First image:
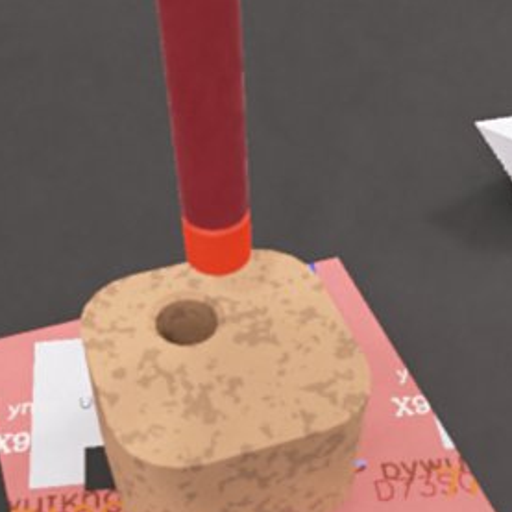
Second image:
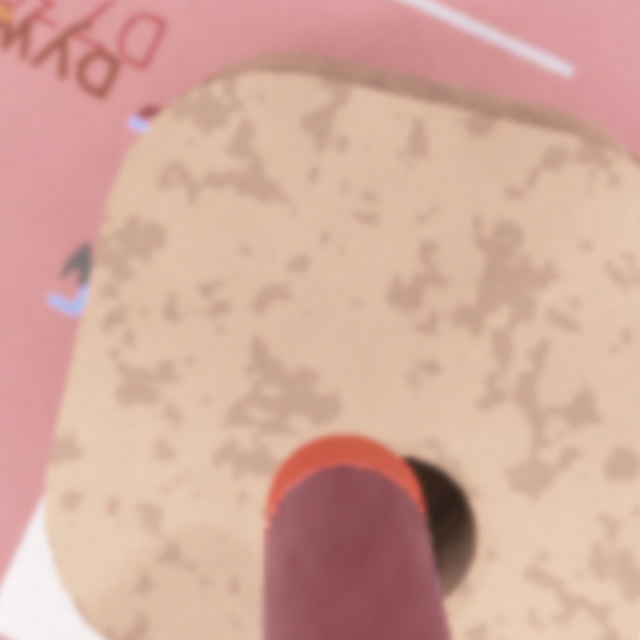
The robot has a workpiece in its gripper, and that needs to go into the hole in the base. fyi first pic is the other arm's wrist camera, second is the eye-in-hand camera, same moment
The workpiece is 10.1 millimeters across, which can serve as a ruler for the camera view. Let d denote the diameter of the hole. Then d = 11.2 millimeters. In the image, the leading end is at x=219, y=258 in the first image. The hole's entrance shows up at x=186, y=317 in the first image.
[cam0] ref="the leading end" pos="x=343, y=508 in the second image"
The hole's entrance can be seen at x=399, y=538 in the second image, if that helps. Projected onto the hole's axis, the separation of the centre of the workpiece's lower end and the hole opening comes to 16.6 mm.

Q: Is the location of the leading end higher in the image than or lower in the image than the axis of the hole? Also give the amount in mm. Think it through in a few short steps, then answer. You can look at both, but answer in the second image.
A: Leading end at x=343, y=508, hole at x=399, y=538
Gap along the axis ≈ 16.6 mm
Pushed straight in, it lands at x=349, y=454
Its miss has a component of 82.9 px toward the top of the picture
Scale that way ≈ 14.26 px/mm
Offset = 82.9 / 14.26 = 5.8 mm
Answer: 5.8 mm higher
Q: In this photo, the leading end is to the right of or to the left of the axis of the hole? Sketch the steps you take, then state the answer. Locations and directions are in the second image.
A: Leading end at x=343, y=508, hole at x=399, y=538
Gap along the axis ≈ 16.6 mm
Pushed straight in, it lands at x=349, y=454
Its miss has a component of 49.7 px to the left
Scale that way ≈ 14.06 px/mm
Offset = 49.7 / 14.06 = 3.5 mm
Answer: left
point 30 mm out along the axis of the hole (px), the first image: x=177, y=176
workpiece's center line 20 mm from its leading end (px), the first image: x=210, y=153
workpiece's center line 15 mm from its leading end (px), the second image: x=349, y=568
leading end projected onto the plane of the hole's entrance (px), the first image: x=221, y=330
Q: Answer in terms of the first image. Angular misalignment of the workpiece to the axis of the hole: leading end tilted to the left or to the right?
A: right
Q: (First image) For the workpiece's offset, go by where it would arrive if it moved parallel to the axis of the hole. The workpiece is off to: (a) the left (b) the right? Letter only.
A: b
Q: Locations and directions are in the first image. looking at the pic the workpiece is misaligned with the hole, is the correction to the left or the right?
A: to the left
